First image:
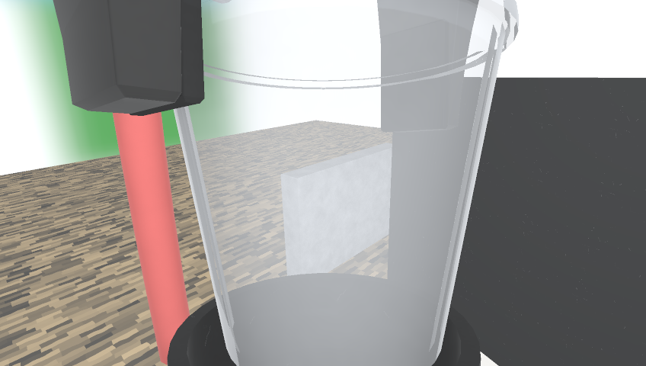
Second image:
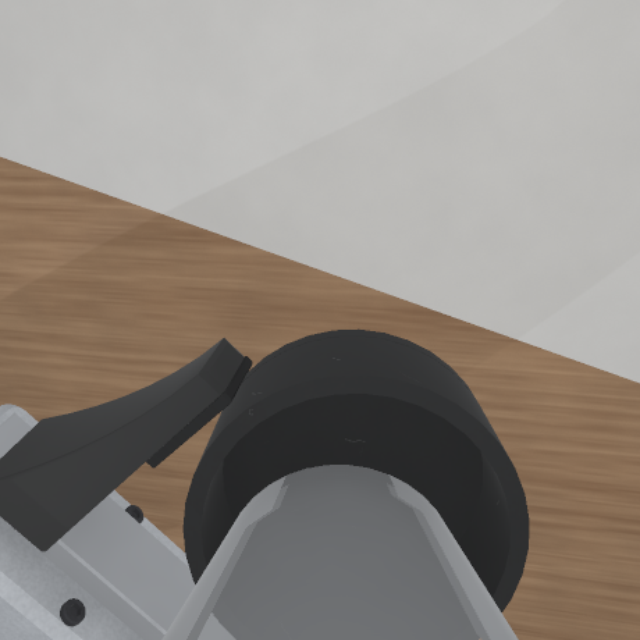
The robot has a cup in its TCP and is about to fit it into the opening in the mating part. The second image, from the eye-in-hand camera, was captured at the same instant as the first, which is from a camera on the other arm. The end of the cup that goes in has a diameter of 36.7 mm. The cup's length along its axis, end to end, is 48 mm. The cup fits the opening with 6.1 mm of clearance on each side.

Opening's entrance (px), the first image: (324, 322)
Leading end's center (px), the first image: (333, 324)
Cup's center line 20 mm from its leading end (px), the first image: (332, 212)
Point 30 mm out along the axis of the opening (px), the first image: (322, 165)
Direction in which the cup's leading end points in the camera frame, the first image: [0.01, 1.00, 0.07]
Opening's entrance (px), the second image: (354, 538)
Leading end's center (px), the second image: (339, 571)
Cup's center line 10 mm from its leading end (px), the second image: (339, 616)
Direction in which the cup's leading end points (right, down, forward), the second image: [0.03, -0.22, 0.97]
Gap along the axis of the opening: 0.20 cm
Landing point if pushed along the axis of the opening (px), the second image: (339, 563)
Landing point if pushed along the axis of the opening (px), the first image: (333, 335)
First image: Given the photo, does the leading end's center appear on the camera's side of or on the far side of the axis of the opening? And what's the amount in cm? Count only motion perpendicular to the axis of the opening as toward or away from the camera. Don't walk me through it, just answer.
0.48 cm to the camera's side
